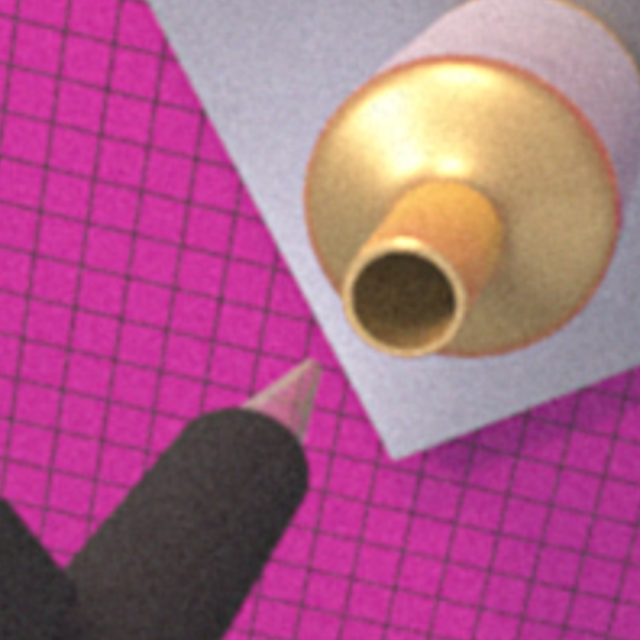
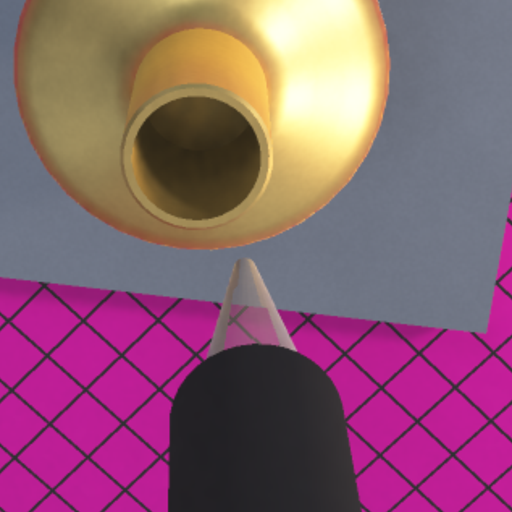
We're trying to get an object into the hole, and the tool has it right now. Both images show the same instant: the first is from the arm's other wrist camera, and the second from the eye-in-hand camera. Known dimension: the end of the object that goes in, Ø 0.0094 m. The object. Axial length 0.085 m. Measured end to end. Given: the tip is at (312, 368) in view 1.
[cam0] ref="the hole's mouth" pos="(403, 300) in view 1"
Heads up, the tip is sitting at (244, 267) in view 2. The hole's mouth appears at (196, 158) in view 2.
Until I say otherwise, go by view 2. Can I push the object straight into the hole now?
No. Swing the object's tail end 4° toward the camera, pivoting on its tip. Shift the object 4.7 mm left. Then push it straight in.
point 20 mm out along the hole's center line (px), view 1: (364, 361)
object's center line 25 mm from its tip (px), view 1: (245, 463)
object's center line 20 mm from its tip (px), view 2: (253, 376)
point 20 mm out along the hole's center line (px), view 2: (192, 220)
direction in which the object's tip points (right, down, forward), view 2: [-0.03, -0.34, 0.94]
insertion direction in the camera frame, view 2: [-0.01, -0.28, 0.96]
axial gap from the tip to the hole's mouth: 31.9 mm
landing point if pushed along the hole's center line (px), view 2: (241, 161)
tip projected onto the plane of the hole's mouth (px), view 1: (384, 269)
